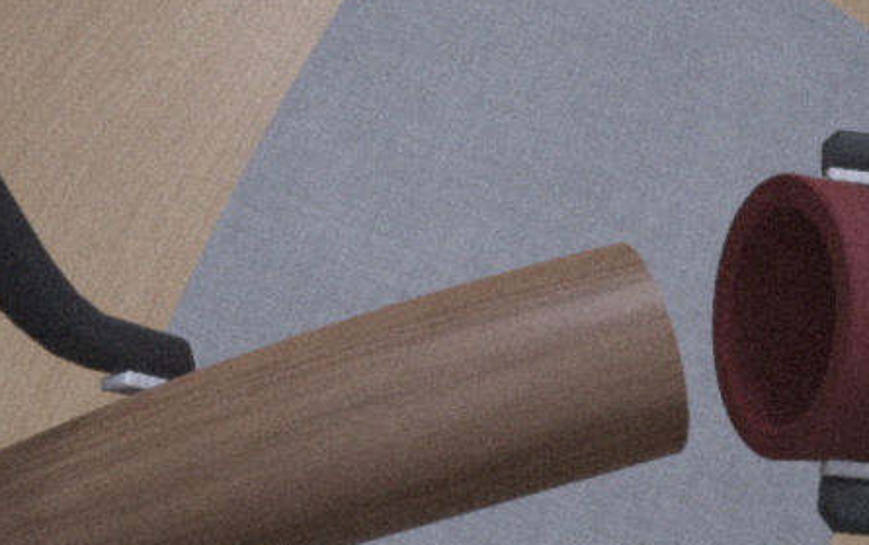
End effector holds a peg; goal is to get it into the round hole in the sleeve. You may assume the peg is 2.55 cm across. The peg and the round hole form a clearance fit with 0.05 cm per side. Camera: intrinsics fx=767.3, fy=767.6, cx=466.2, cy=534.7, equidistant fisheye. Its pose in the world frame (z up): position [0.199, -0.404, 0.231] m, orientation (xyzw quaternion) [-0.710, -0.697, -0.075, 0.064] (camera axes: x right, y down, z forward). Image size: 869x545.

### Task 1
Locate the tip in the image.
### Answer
[648, 348]

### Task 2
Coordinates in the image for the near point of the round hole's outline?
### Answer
[830, 318]

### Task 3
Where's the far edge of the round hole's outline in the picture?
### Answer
[723, 314]

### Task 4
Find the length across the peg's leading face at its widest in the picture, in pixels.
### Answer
217 px

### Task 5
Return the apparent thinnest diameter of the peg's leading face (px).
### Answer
52 px

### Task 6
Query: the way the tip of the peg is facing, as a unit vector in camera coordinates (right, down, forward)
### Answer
[0.96, -0.27, -0.05]

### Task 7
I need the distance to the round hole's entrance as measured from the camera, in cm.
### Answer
9.5 cm

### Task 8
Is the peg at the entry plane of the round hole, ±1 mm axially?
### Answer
no

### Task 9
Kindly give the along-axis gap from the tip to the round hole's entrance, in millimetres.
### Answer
14.7 mm

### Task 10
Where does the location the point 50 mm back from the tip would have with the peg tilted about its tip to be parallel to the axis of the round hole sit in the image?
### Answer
[207, 347]

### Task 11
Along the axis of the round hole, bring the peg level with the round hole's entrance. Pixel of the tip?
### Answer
[758, 355]

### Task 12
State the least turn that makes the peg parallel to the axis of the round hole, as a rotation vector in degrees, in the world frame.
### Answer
[-9, 1, -15]

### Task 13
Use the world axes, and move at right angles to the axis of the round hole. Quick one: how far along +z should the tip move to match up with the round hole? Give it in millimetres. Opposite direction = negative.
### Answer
+3.6

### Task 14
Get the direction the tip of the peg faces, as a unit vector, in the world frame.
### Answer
[-0.26, 0.94, 0.24]

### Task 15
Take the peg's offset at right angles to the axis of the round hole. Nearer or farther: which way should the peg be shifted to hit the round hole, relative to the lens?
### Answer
Nearer

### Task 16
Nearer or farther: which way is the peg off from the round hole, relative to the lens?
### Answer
Farther

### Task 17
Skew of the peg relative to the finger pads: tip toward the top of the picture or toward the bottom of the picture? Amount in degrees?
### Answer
up, 15 degrees

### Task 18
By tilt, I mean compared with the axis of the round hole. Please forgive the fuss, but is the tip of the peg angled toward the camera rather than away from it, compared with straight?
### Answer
Yes

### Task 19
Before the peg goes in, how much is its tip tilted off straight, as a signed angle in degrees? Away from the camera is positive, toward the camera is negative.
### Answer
-5°

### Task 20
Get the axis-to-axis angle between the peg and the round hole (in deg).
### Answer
18 degrees
